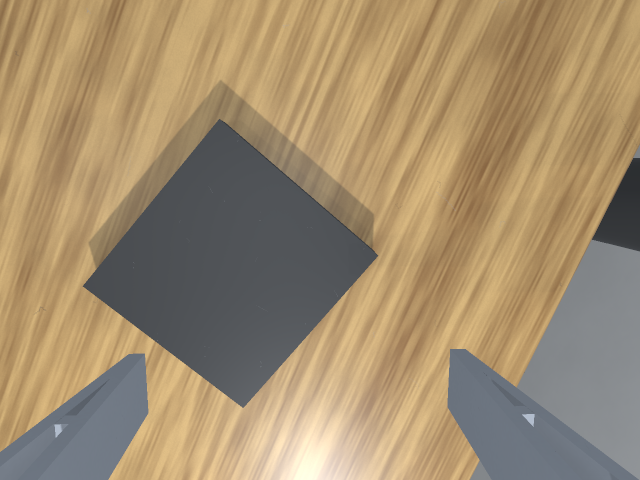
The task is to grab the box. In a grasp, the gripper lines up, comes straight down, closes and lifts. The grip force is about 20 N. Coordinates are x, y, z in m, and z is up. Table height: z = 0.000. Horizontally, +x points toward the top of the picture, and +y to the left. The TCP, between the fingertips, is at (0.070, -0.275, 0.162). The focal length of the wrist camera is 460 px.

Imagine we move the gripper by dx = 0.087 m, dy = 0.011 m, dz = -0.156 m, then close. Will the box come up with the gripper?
No.

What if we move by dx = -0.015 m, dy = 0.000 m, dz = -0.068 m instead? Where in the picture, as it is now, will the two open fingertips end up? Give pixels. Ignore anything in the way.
(205, 340) and (392, 337)

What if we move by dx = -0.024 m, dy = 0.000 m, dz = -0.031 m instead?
(182, 411) and (415, 406)

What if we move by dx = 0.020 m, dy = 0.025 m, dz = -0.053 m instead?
(120, 261) and (334, 259)

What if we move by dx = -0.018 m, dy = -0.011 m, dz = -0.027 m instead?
(214, 396) and (452, 392)

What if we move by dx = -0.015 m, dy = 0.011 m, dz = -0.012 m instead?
(123, 417) and (395, 411)

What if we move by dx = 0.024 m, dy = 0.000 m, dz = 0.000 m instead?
(140, 289) and (452, 287)
